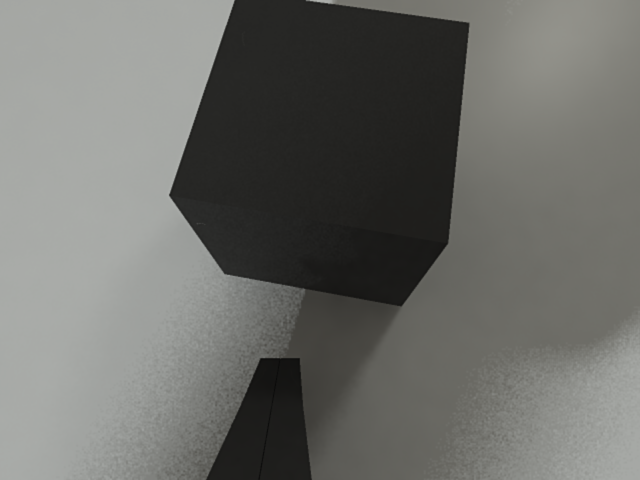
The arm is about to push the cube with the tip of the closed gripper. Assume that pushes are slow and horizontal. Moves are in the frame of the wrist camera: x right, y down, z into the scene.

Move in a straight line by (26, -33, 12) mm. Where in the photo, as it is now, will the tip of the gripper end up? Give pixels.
(382, 247)

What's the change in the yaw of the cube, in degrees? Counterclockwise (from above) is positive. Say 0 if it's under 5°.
26
